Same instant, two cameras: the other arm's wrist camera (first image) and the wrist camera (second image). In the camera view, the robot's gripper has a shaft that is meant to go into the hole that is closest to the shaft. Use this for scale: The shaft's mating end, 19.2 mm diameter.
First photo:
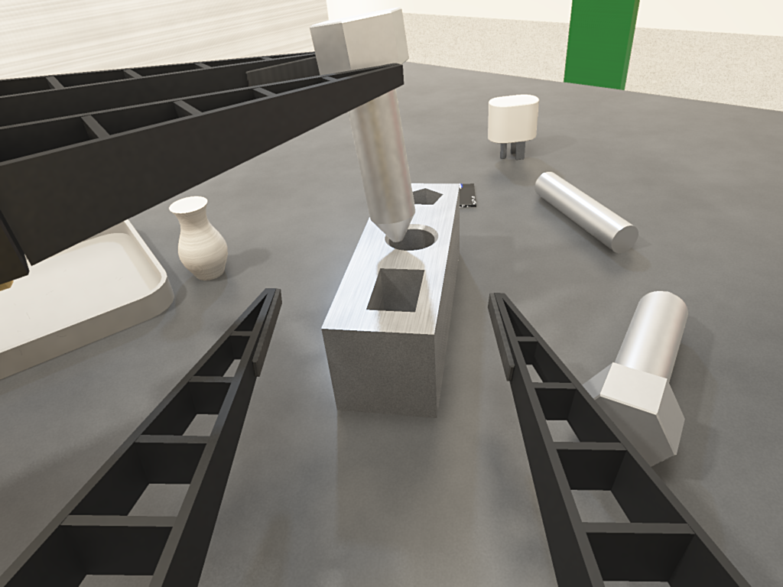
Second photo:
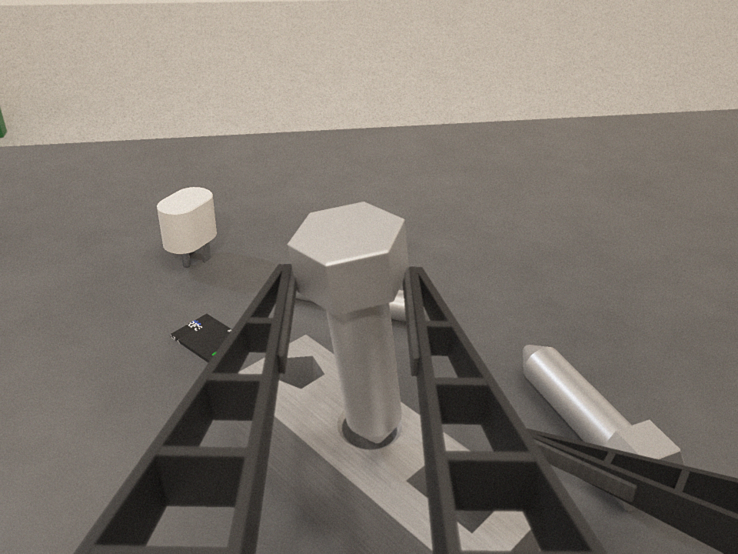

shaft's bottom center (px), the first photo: [397, 239]
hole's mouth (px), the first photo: [411, 236]
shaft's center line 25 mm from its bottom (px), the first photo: [387, 183]
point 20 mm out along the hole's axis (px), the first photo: [409, 194]
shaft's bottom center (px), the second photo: [377, 437]
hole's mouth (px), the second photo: [369, 424]
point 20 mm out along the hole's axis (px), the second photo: [371, 384]
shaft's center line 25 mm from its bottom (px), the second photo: [369, 386]
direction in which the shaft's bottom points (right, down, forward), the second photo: [0.11, 0.82, 0.56]
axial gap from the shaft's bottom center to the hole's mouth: 3 mm
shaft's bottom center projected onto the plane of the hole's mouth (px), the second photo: [377, 444]
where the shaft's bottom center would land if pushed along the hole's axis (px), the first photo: [398, 246]
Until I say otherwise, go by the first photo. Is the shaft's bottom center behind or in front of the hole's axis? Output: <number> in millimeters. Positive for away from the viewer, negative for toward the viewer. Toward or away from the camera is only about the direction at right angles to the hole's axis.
-7
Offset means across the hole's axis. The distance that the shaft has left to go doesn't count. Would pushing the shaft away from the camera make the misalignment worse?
No
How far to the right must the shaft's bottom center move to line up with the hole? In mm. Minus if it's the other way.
+6
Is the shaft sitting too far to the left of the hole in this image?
Yes
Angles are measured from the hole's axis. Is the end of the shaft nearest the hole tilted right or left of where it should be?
right
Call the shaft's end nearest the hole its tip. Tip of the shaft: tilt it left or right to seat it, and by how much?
Left by 6°
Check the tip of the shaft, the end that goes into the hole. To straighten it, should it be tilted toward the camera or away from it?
Away from it
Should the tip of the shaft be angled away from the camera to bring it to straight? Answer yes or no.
yes
